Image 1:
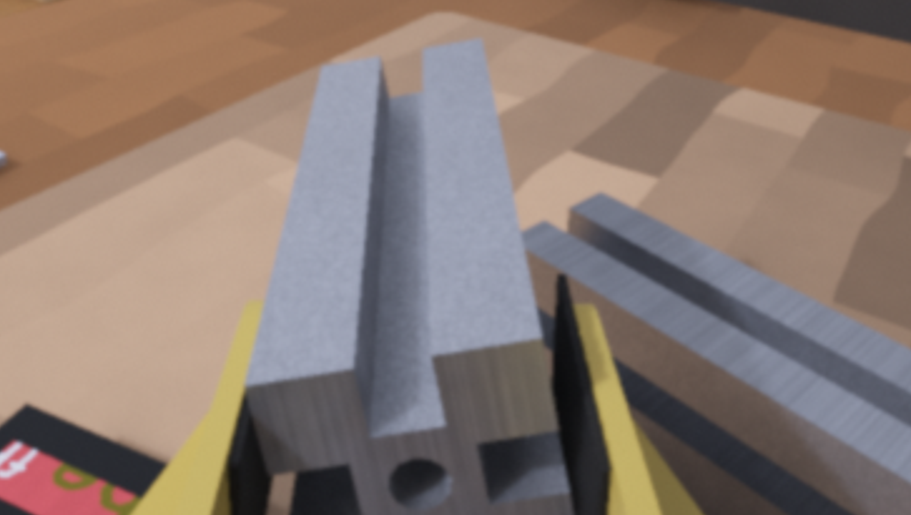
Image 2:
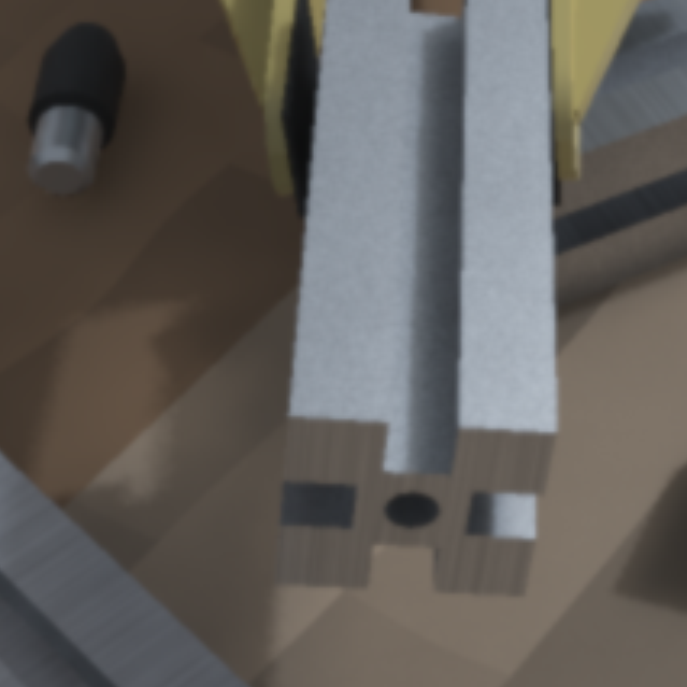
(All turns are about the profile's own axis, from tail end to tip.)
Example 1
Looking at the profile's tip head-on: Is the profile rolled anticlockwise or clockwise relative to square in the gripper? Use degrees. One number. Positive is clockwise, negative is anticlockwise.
11

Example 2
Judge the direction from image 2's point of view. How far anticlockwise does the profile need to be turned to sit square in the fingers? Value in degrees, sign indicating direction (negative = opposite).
11

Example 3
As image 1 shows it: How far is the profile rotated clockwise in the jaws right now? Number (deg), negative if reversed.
-11
